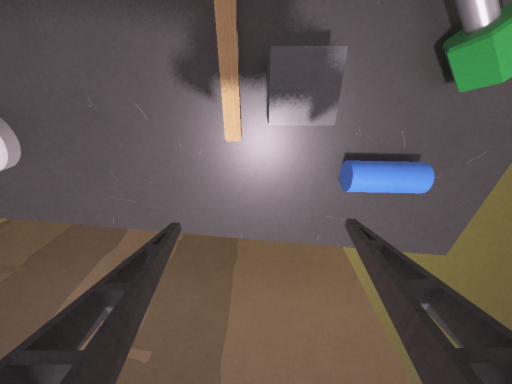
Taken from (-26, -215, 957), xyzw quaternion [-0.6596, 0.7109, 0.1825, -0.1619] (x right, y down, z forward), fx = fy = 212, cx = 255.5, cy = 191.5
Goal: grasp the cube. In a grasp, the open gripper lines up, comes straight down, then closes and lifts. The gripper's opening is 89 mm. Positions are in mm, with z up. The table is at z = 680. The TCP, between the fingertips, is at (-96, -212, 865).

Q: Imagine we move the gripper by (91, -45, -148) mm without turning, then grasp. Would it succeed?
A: Yes
